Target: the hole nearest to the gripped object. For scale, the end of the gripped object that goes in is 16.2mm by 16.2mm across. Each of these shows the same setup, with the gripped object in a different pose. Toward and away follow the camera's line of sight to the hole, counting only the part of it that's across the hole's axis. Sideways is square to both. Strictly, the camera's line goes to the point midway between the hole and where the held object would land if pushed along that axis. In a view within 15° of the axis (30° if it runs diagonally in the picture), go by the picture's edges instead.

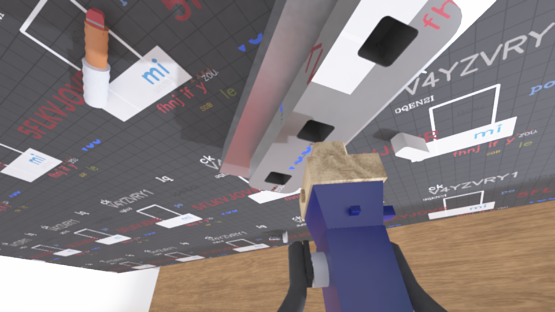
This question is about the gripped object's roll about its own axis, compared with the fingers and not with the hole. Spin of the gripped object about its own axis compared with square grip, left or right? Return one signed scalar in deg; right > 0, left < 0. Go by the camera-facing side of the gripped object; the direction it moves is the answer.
0

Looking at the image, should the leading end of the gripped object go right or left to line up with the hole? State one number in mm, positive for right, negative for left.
-4.7

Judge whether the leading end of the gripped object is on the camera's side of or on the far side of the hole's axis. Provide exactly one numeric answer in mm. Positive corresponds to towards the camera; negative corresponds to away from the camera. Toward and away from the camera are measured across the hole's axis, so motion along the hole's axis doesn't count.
-1.5

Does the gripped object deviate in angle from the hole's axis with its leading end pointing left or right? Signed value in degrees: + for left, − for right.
4
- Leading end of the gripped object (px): (326, 150)
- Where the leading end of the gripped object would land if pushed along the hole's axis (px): (323, 133)
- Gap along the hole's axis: 12.4 mm

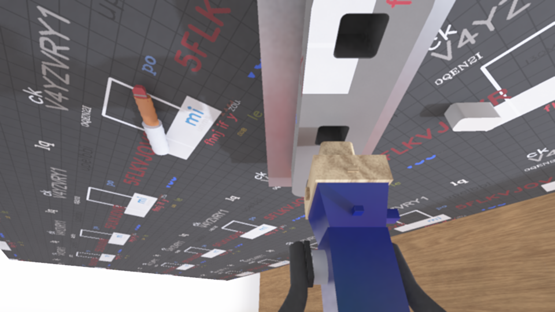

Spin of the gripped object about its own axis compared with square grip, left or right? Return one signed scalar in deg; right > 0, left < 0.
0

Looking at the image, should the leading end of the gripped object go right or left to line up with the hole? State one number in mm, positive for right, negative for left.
0.0

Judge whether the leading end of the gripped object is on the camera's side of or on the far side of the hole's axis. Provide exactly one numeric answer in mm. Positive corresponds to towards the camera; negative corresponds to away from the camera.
0.0

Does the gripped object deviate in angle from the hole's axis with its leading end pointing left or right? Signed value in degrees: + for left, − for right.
0
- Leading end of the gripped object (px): (333, 150)
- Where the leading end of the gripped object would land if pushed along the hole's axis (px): (331, 136)
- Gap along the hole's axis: 10.0 mm

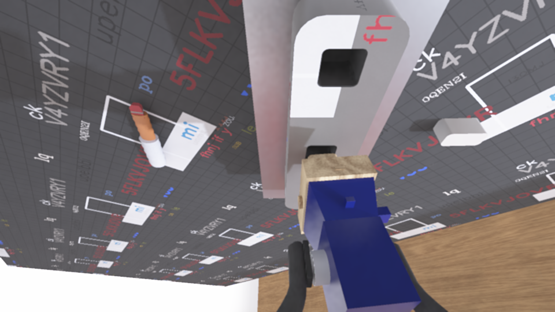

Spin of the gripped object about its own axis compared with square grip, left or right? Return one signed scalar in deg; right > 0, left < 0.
-1

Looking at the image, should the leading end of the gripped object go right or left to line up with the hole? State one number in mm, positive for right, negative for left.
0.4

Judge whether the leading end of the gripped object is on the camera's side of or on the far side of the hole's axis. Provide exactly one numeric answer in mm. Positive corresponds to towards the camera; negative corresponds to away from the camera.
-1.7

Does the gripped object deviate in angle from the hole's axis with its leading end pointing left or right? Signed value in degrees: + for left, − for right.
8
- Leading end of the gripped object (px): (320, 164)
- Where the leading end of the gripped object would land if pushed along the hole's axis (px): (319, 156)
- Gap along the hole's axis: 5.8 mm

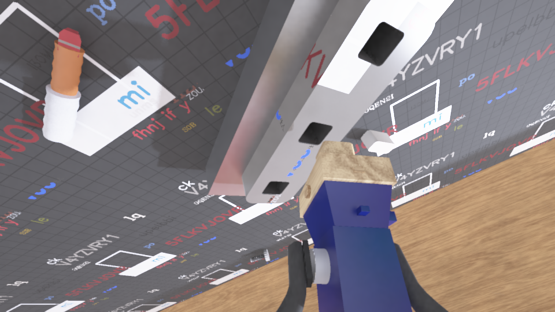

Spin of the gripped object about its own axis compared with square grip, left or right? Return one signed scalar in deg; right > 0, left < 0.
8

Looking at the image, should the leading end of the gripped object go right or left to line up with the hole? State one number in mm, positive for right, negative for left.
-4.7

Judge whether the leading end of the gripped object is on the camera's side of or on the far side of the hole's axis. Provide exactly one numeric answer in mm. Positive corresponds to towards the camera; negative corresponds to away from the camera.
3.6

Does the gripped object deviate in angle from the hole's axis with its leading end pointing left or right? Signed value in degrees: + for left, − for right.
-15
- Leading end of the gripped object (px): (333, 150)
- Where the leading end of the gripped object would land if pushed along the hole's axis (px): (320, 127)
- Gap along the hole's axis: 18.6 mm

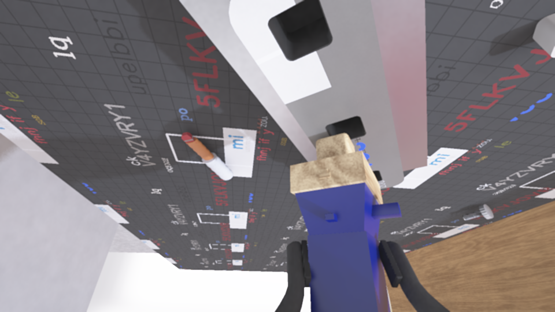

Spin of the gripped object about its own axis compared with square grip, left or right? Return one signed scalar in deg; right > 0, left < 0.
-29

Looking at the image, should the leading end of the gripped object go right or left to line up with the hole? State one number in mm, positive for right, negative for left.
6.3

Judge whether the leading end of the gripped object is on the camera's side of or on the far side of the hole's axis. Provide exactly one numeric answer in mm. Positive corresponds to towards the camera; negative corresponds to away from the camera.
-4.8

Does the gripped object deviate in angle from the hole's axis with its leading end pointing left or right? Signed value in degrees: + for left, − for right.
-3
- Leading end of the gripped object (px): (335, 143)
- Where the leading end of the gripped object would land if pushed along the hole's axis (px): (334, 138)
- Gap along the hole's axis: 3.1 mm

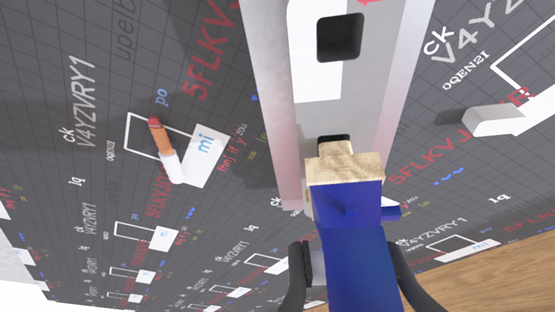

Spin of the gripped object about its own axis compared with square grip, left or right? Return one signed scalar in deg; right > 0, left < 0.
-10

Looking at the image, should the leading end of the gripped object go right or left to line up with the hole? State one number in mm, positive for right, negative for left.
0.0

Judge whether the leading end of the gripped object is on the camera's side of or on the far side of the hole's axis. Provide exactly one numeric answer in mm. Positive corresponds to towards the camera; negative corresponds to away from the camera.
0.0

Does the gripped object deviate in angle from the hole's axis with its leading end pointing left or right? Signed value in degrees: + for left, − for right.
-1
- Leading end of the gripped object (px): (333, 150)
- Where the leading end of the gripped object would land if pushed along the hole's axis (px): (333, 146)
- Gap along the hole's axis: 3.1 mm

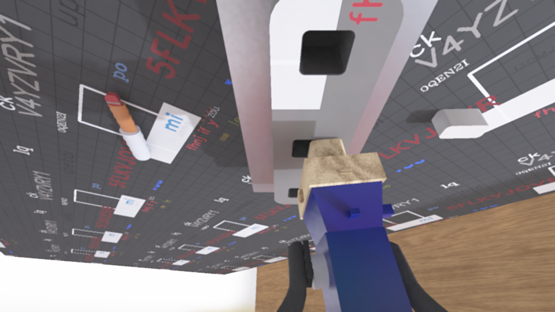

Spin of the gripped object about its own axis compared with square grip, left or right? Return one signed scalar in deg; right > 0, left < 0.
0

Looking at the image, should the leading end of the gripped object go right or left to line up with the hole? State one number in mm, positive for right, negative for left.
-8.4

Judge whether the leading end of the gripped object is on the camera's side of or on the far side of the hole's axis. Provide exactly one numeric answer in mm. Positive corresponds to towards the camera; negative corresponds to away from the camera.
1.2

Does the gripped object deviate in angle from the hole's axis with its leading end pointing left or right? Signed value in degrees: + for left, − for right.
5
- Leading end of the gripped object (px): (323, 147)
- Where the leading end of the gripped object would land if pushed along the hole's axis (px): (323, 146)
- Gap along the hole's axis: 1.1 mm

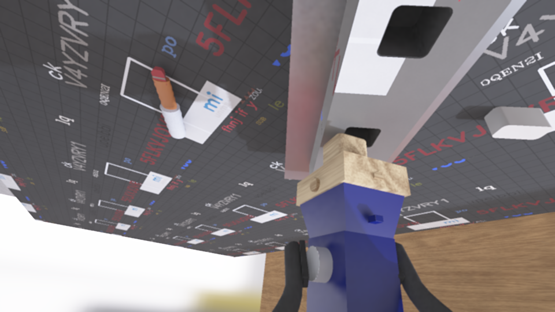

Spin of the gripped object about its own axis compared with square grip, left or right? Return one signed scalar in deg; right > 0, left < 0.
20

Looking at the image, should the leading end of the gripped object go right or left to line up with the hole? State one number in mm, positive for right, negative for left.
8.0

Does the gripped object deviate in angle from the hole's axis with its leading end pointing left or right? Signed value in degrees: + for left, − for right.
-1
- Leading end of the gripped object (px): (343, 143)
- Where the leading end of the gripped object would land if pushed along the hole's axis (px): (343, 136)
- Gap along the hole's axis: 4.0 mm
